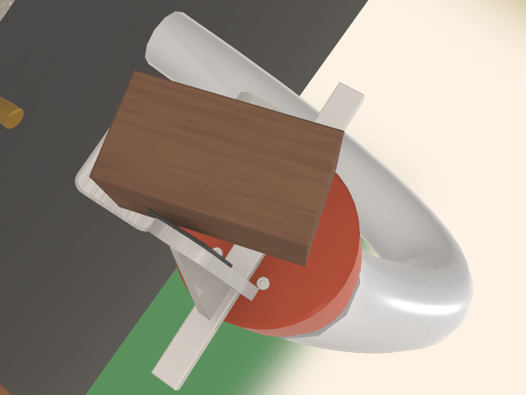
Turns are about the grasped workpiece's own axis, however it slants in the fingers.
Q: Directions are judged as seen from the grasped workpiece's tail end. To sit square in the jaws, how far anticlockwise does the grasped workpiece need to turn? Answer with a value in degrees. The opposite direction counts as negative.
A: 15

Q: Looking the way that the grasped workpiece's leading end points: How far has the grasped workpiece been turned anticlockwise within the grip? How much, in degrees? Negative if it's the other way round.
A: -15

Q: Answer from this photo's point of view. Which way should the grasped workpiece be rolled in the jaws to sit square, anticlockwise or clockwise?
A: Clockwise

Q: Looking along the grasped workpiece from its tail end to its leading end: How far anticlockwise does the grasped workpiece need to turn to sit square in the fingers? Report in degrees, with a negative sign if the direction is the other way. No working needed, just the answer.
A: 15
